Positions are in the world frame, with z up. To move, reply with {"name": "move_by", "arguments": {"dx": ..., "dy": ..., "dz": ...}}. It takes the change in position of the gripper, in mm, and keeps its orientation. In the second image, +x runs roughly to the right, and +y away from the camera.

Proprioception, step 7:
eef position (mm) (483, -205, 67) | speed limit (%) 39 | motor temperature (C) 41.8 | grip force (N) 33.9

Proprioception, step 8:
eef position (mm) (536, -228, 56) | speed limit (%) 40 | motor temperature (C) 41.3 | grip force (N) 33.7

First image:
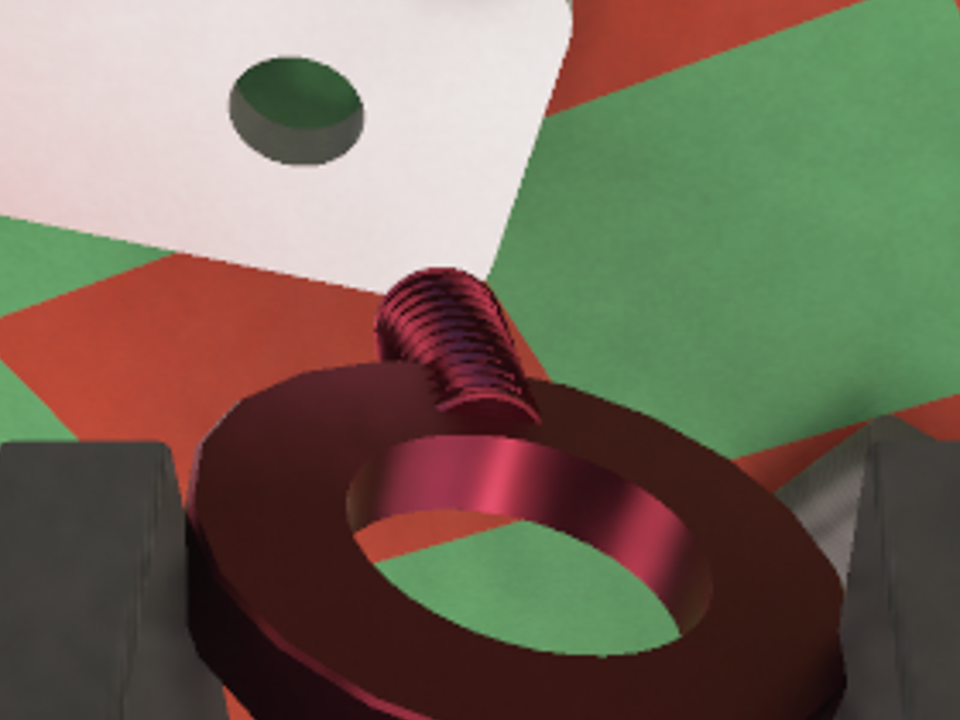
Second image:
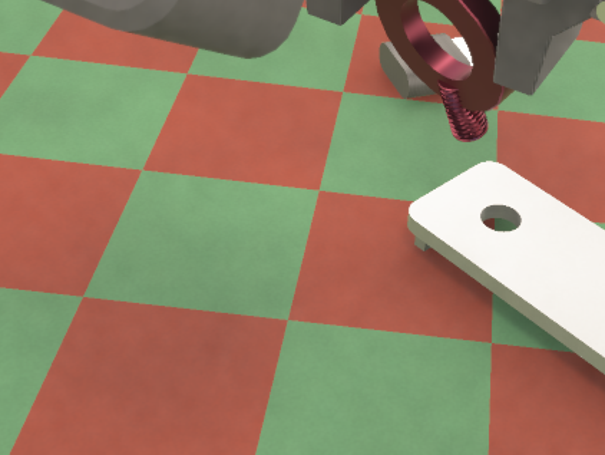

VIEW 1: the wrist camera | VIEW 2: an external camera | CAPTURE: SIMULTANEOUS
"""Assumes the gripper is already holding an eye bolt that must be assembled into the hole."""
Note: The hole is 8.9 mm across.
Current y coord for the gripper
-228 mm
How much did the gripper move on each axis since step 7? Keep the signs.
(53, -23, -11)
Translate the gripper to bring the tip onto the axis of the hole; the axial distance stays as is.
{"name": "move_by", "arguments": {"dx": 9, "dy": -5, "dz": 0}}
